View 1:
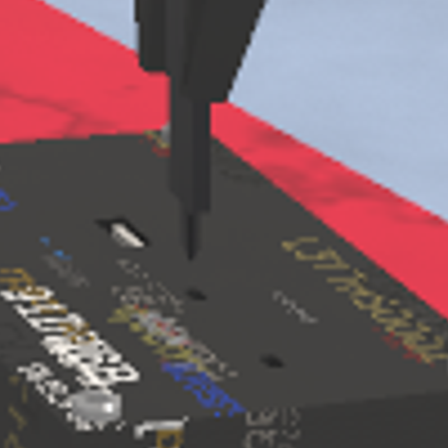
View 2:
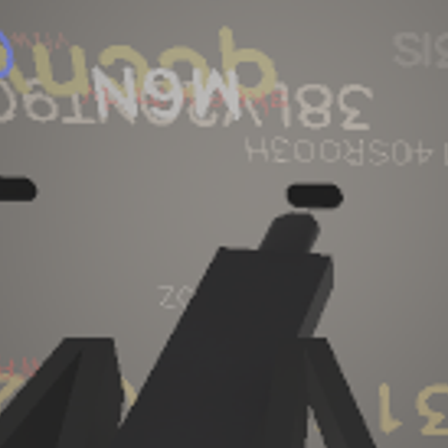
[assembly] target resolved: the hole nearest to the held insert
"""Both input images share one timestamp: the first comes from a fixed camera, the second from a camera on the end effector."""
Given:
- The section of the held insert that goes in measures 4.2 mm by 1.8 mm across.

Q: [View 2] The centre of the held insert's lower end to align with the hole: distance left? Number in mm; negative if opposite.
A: -0.8

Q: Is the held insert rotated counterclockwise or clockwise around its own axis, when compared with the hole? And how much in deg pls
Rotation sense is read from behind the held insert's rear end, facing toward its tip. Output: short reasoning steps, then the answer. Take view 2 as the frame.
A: Across its tip, its midline runs from (287, 216) to (313, 218)
Matched to the hole, that would run from (287, 216) to (313, 218)
So it's rolled about 0°
So: 0°

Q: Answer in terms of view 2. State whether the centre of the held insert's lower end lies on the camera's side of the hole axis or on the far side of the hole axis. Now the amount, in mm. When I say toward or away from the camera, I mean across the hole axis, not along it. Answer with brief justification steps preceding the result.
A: View 2: tip at (300, 217), hole at (314, 196)
View 1: tip at (189, 257), hole at (194, 294)
Let g be the gap along the axis, d the offset away from view 2's camera, and s the offset to the right in view 2
s ≈ -0.8 mm
In view 2 it looks 2.0 mm out along the axis: 0.53 g + 0.85 d = 2.0
In view 1 it looks 5.1 mm out along the axis: 0.94 g + 0.06 d + 0.34 s = 5.1
Solving: g = 5.8 mm, d = -1.3 mm
So: 1.3 mm to the camera's side

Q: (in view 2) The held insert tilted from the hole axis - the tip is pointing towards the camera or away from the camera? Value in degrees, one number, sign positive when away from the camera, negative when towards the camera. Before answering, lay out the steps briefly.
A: Tip at (300, 217)
30 mm back along its center line: (210, 404)
If it were straight, that would be at (250, 437)
The difference has a component of 21.5 px towards the camera
At about 10.76 px/mm, that's 21.5 / 10.76 = 2.0 mm
Its rear end leans asin(2.0 / 30) = 4° that way, so its tip points away from the camera
So: 4

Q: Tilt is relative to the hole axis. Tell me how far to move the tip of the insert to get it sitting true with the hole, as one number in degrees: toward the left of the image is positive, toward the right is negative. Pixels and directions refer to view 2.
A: 6°

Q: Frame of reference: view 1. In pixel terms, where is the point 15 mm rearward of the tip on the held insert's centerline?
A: (189, 161)

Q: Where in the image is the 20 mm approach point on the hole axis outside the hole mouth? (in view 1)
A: (202, 160)

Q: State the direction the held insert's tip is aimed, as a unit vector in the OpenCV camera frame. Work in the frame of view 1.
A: [0.00, 0.89, 0.46]

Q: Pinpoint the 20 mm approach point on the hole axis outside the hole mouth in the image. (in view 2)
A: (285, 326)

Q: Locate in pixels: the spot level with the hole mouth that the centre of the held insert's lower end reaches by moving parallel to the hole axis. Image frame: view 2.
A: (308, 182)

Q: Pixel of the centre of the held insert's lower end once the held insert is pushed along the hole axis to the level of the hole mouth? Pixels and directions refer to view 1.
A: (187, 296)
